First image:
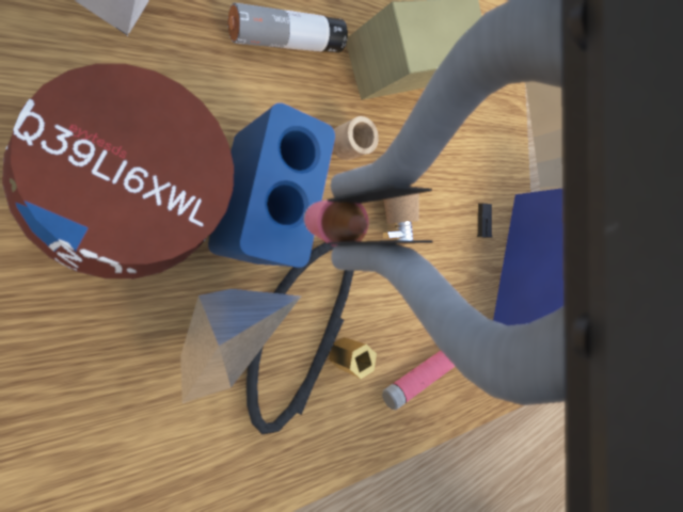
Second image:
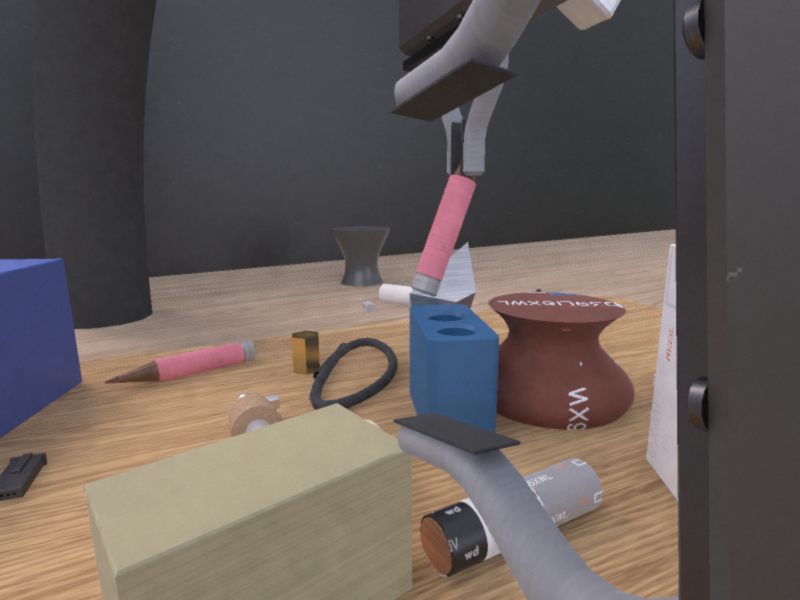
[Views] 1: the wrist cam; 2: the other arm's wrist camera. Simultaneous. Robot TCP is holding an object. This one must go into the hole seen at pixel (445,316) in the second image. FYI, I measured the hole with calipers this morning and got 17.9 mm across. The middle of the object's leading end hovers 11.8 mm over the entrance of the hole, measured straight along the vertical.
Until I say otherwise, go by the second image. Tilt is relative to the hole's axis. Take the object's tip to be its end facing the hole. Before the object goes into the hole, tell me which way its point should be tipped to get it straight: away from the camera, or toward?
Away

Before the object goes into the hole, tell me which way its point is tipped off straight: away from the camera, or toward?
Toward

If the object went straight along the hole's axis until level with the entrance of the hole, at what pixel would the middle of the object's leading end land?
(422,314)

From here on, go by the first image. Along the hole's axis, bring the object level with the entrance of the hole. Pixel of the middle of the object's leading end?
(307,220)

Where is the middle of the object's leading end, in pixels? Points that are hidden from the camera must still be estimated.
(320,218)

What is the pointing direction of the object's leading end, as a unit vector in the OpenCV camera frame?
[-0.14, -0.09, 0.99]

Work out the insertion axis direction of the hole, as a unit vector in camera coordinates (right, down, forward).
[-0.52, 0.00, 0.85]

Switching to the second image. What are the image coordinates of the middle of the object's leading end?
(423,292)

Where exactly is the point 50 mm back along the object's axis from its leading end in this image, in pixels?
(455,202)

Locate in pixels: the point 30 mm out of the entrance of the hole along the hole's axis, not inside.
(445,258)

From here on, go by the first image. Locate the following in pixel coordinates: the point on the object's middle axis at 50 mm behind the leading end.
(337,221)

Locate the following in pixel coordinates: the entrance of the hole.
(287,204)

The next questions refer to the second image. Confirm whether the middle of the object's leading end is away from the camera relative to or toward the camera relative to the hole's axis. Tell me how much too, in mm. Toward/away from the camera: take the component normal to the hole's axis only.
Away, 2.1 mm

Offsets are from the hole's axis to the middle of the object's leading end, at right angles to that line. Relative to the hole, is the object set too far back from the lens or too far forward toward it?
Too far back from the lens, 2.1 mm.

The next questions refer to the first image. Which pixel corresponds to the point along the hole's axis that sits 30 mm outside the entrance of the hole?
(321,196)

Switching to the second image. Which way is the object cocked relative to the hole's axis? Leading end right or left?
Left

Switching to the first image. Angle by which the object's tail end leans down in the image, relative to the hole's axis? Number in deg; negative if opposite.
1
